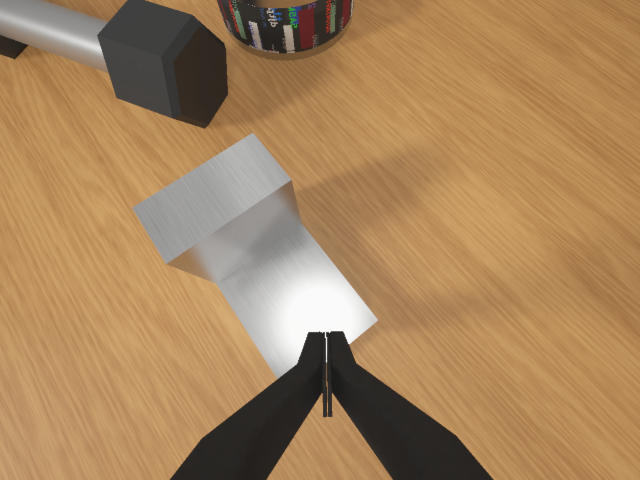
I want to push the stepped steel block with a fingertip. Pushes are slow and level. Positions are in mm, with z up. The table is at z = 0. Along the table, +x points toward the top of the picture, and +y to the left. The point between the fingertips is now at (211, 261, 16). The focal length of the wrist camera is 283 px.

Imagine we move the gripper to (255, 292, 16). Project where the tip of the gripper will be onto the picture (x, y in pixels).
(253, 236)

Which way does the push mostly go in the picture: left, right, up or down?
up

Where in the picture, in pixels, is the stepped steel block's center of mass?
(259, 252)

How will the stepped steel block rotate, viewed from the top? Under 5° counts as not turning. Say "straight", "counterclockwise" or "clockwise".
straight
